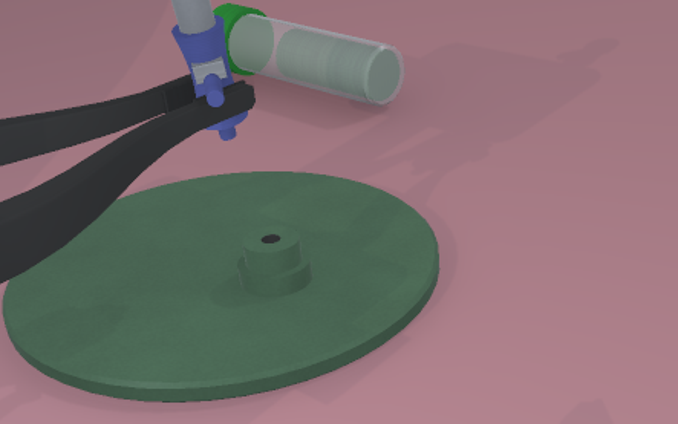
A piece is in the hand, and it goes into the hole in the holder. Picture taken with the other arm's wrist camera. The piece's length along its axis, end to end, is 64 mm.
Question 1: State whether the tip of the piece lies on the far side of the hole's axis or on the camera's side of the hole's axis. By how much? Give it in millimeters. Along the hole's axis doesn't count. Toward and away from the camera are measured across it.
Far side, 8.8 mm
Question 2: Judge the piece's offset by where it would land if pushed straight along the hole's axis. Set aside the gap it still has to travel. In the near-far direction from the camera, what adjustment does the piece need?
Move it nearer the camera.
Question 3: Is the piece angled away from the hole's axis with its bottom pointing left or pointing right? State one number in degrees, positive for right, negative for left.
6
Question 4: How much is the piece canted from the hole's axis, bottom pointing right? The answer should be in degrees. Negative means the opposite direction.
6
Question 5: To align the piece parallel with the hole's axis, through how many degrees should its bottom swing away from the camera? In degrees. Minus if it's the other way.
-5
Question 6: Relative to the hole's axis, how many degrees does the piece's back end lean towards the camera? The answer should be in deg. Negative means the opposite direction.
5
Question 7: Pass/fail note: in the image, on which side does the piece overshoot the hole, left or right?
Left
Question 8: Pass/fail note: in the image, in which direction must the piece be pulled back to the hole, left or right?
Right
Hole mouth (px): (270, 238)
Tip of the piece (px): (228, 136)
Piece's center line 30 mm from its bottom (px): (194, 12)
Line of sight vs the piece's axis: 64°
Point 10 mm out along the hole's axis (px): (265, 200)
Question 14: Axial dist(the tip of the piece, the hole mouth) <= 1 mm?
No
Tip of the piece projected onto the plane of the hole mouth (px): (242, 226)
